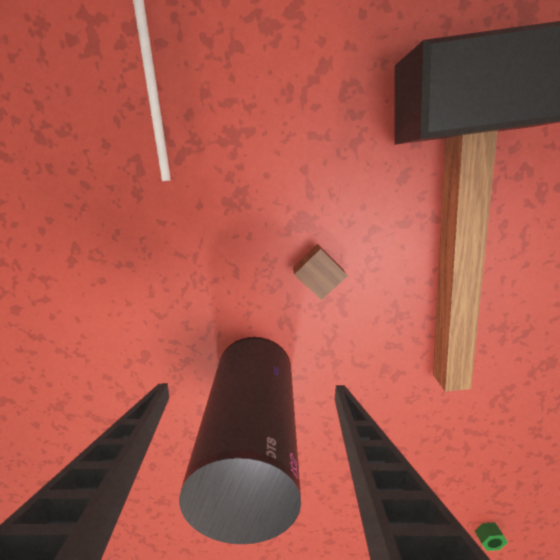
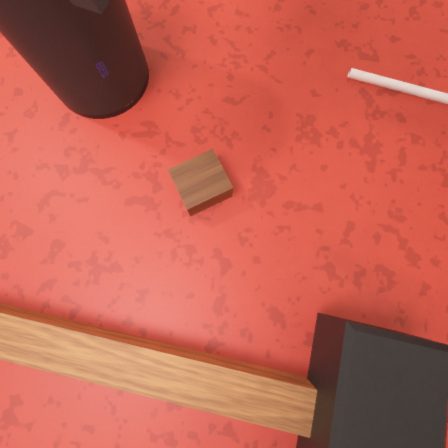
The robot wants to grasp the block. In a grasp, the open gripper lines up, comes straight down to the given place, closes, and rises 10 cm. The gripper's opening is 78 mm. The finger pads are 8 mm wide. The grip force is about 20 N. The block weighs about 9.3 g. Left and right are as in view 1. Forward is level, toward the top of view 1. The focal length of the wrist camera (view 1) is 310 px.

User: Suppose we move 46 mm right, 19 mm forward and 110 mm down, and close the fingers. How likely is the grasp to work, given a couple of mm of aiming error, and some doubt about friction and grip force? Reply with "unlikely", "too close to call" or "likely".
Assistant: too close to call
